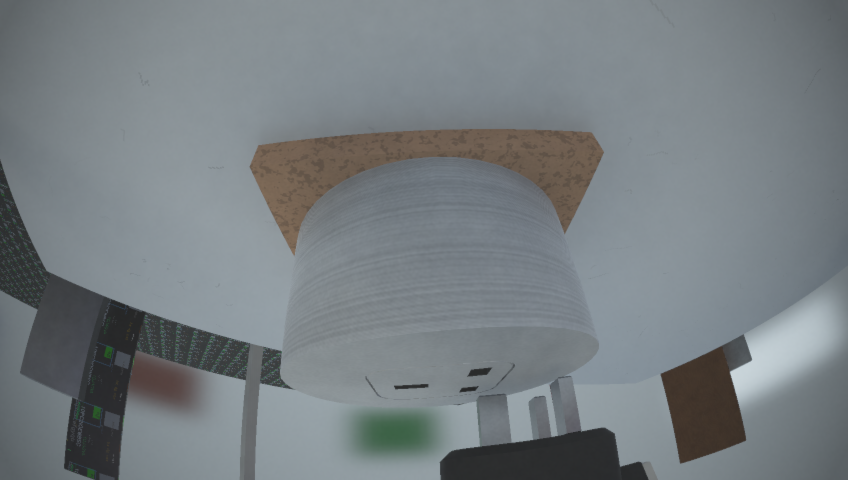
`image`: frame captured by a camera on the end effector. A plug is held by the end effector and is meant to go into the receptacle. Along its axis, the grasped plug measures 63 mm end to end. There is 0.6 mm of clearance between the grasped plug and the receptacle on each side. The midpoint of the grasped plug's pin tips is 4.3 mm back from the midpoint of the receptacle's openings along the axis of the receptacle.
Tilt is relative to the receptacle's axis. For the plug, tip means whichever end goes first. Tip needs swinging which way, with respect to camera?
Toward the camera.
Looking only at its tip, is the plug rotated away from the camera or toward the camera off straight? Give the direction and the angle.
Away from the camera, 3.0°
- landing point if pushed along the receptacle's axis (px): x=514, y=379
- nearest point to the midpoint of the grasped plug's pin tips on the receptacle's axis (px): x=440, y=400
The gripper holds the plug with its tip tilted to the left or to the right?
The tip is tilted to the right.
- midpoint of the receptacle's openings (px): x=439, y=384
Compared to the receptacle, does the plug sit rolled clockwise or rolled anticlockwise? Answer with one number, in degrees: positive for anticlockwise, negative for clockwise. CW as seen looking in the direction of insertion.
-0.1
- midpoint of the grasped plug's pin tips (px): x=516, y=393
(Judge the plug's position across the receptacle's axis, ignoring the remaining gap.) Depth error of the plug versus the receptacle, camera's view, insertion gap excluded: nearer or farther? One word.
farther
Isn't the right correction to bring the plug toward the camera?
Yes
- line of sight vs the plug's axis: 78.4°
